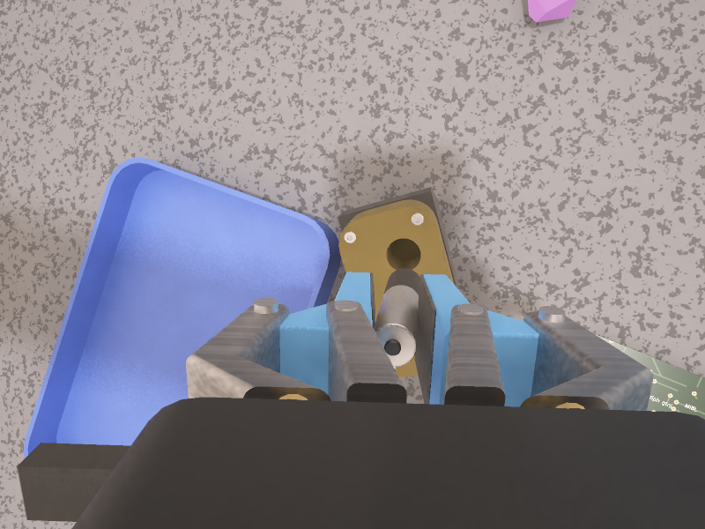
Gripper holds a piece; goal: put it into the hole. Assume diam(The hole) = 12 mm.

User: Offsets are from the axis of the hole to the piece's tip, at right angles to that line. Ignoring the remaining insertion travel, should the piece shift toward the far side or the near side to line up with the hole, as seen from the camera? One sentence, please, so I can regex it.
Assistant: It should shift toward the near side.
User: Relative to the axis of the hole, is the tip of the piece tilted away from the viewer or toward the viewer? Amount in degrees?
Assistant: 0.0 degrees
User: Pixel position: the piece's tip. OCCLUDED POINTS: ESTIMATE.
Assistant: [404, 284]
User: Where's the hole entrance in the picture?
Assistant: [403, 255]
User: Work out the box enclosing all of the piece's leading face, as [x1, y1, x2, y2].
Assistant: [388, 268, 421, 300]
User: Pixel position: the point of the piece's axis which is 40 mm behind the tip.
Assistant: [394, 338]
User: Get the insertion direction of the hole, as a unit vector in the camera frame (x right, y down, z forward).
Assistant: [0.16, -0.27, 0.95]
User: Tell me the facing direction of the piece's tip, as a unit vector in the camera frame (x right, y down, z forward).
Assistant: [0.16, -0.27, 0.95]
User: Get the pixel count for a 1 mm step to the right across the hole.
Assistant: 2.9
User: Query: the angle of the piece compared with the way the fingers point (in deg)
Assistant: 7.9 degrees
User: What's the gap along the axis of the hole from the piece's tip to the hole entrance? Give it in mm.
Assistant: 23.8 mm
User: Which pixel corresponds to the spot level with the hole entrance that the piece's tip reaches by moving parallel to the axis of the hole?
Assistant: [408, 263]
